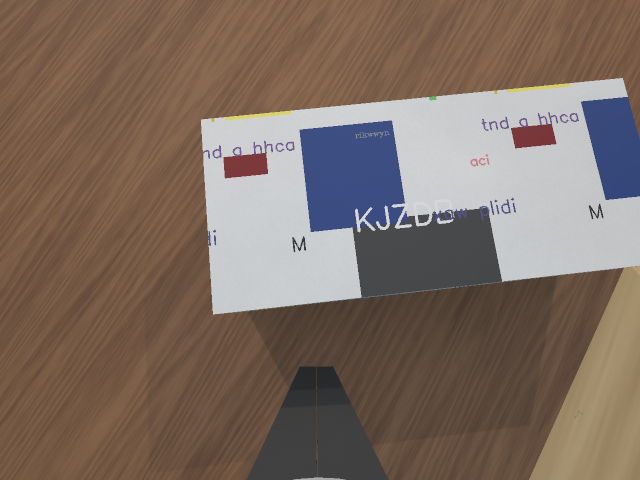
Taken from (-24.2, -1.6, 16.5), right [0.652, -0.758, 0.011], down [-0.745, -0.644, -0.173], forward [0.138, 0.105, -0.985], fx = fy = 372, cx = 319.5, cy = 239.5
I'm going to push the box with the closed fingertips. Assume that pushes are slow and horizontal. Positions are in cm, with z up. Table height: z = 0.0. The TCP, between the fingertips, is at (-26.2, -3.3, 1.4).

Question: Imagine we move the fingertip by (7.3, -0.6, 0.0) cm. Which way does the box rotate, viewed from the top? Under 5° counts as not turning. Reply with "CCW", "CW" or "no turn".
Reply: CCW
